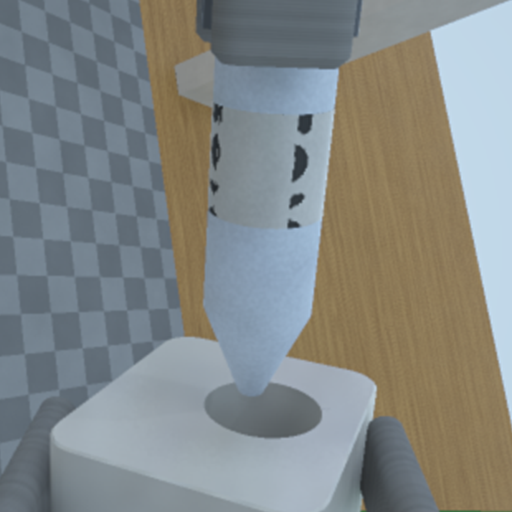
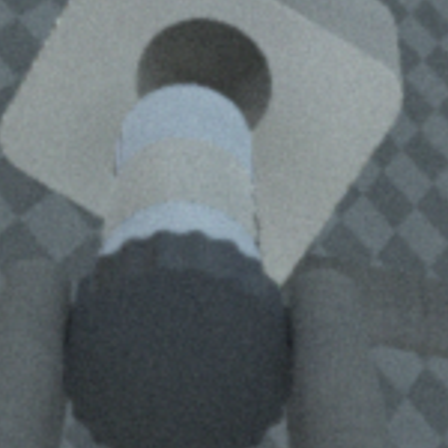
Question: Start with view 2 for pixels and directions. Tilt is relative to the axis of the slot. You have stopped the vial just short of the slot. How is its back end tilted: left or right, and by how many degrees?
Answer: Right, 7°
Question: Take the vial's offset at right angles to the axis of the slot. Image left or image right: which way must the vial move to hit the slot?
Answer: Image right
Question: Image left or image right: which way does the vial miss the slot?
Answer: Image left
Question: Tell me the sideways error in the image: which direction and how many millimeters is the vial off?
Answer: Left, 1.7 mm
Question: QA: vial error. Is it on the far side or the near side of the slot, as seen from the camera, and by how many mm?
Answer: Far side, 2.9 mm
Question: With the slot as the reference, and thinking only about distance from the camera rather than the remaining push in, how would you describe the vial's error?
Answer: Further from the camera than the target
